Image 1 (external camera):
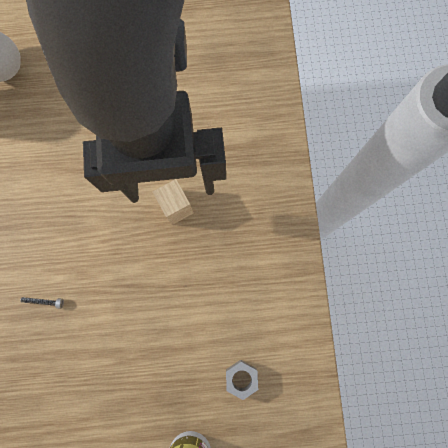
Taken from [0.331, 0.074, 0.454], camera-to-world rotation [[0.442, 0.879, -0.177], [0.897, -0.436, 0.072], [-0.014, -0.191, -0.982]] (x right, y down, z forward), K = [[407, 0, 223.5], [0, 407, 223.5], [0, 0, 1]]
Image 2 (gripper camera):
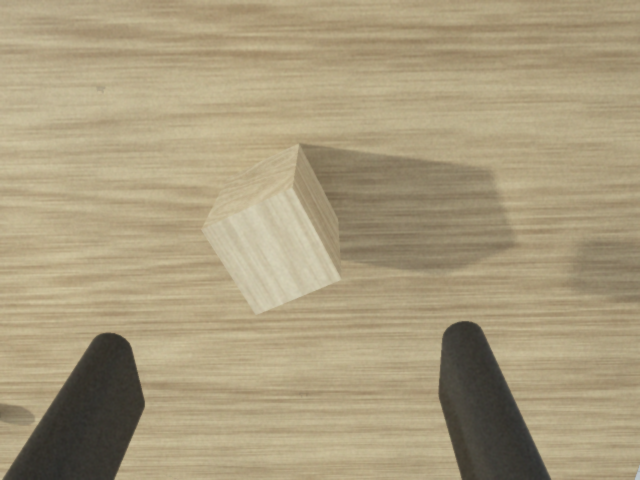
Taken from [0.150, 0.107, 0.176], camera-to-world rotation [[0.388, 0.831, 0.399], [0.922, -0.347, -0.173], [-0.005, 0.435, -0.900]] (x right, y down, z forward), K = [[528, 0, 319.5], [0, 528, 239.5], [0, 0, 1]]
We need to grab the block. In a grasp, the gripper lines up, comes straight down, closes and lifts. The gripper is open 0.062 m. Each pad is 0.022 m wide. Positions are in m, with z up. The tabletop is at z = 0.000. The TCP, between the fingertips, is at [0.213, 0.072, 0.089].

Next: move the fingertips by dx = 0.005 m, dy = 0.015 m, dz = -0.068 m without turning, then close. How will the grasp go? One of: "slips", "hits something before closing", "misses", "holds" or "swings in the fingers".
hits something before closing
